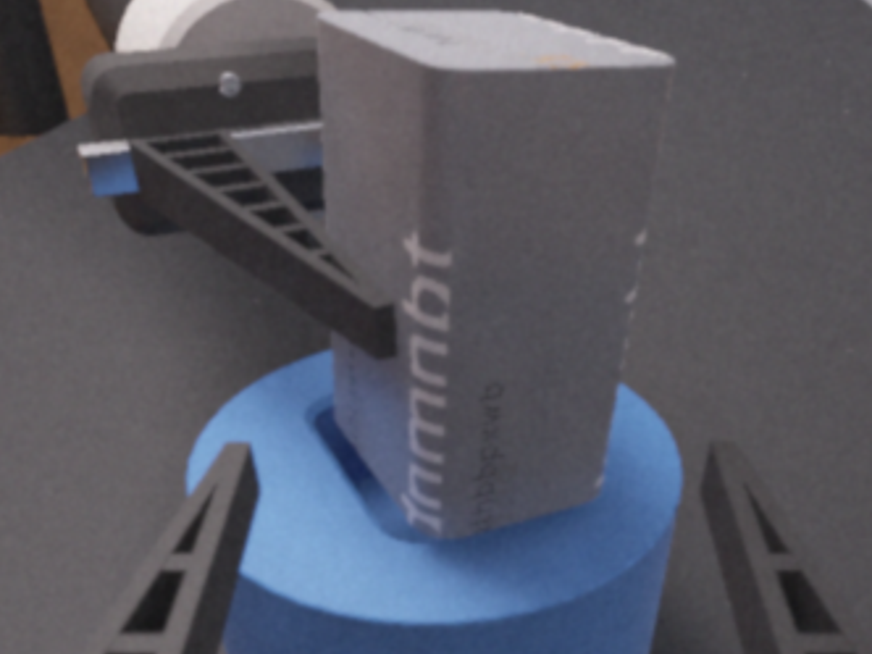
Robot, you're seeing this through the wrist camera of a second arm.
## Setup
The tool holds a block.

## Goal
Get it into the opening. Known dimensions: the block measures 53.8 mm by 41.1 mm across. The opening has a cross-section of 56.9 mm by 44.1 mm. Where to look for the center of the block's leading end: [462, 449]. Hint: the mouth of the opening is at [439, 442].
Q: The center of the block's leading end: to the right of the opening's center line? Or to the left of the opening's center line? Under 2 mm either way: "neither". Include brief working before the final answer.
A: Leading end at [462, 449], opening at [439, 442]
Gap along the axis ≈ 3.9 mm
Pushed straight in, it lands at [462, 464]
Its miss has a component of 22.1 px to the right
Scale that way ≈ 4.6 px/mm
Offset = 22.1 / 4.6 = 4.8 mm
So: right
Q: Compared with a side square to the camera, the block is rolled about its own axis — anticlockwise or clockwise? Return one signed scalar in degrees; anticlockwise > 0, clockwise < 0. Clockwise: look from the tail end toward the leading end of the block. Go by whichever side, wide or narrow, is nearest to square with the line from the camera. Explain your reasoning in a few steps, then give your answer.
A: Across its leading end, its midline runs from [371, 470] to [545, 430]
Square to the camera, that would run from [364, 443] to [559, 455]
So it's rolled about 29° anticlockwise
So: 29
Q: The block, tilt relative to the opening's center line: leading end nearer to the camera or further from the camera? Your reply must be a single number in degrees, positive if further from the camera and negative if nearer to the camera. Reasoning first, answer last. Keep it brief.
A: Leading end at [462, 449]
50 mm back along its center line: [475, 210]
If it were straight, that would be at [462, 214]
The difference has a component of 3.9 px further from the camera
At about 2.01 px/mm, that's 3.9 / 2.01 = 1.9 mm
Its tail end leans asin(1.9 / 50) = 2° that way, so its leading end points nearer to the camera
So: -2
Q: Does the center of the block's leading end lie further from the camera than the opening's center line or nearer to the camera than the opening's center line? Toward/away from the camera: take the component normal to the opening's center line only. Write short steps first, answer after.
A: Leading end at [462, 449], opening at [439, 442]
Gap along the axis ≈ 3.9 mm
Pushed straight in, it lands at [462, 464]
Its miss has a component of 22.4 px nearer to the camera
Scale that way ≈ 2.63 px/mm
Offset = 22.4 / 2.63 = 8.5 mm
So: nearer
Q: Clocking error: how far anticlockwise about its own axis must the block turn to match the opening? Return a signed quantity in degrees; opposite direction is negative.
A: 0
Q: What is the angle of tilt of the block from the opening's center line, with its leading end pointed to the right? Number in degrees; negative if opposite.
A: -3
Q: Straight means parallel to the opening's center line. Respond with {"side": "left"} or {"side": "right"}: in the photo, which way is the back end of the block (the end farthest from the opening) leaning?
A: {"side": "right"}
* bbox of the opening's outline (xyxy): [302, 364, 594, 547]
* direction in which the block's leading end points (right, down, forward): [-0.06, 0.81, 0.58]
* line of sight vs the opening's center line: 56 deg
